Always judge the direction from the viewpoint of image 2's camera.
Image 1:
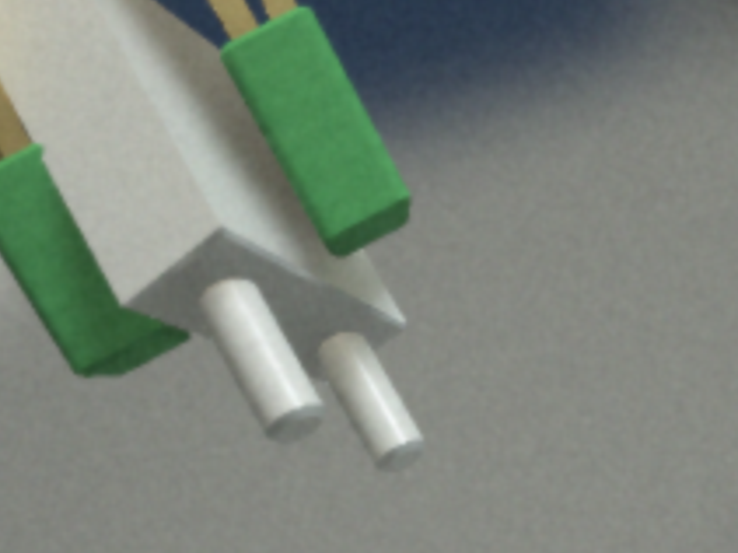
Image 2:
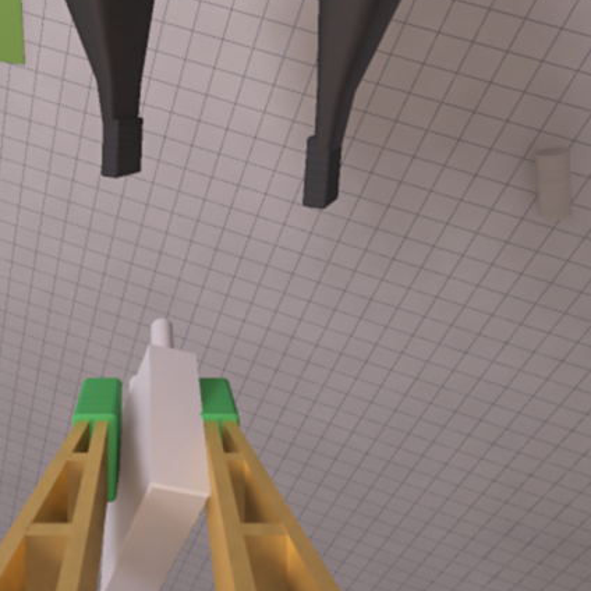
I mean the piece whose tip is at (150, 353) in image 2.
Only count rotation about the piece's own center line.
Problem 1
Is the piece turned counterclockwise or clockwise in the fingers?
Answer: clockwise
